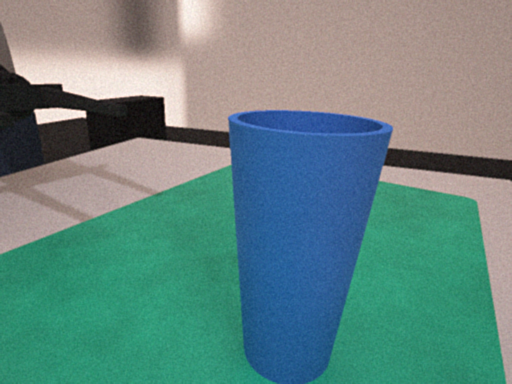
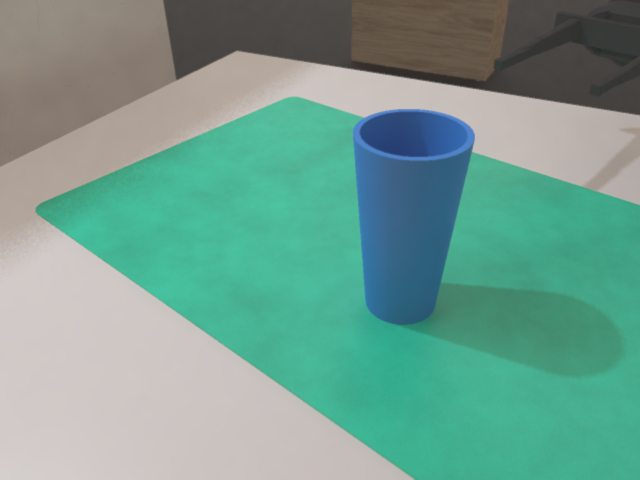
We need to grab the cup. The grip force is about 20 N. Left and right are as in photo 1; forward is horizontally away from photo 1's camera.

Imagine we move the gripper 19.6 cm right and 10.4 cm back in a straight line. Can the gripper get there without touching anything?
No.
